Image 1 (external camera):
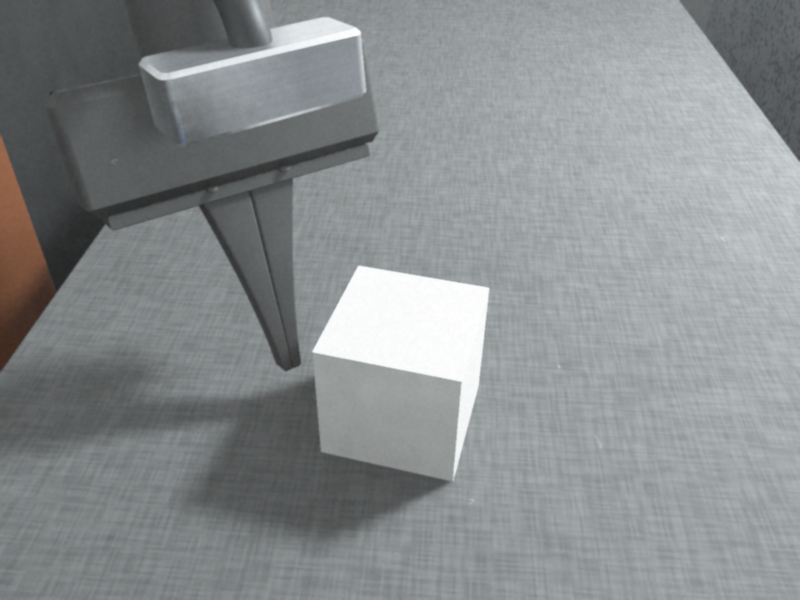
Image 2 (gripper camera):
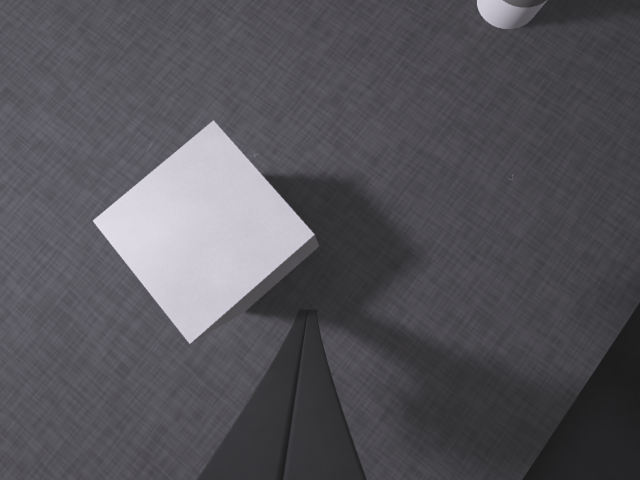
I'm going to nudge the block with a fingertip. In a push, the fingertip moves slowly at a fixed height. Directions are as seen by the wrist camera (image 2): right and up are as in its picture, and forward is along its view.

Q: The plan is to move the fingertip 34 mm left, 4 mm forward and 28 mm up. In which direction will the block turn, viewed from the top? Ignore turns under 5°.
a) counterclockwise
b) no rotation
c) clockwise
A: c

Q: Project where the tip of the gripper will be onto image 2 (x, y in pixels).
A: (248, 265)
